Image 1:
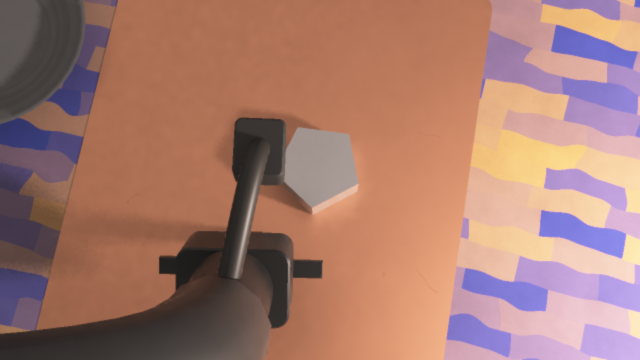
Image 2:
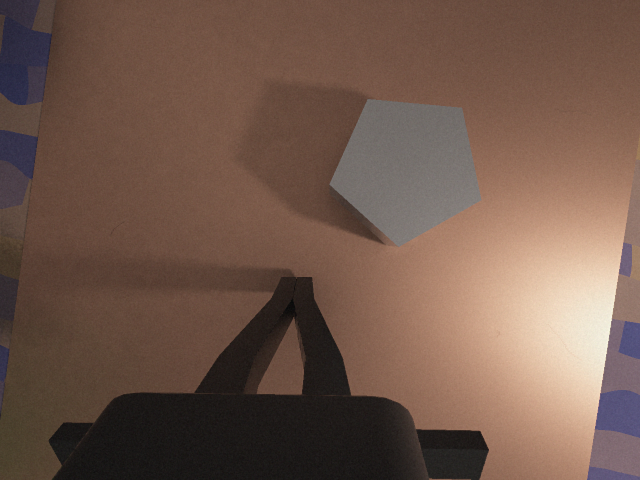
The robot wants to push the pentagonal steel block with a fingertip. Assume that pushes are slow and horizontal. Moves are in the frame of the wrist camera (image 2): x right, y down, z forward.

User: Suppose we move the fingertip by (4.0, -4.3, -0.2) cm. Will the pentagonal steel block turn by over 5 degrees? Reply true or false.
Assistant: false
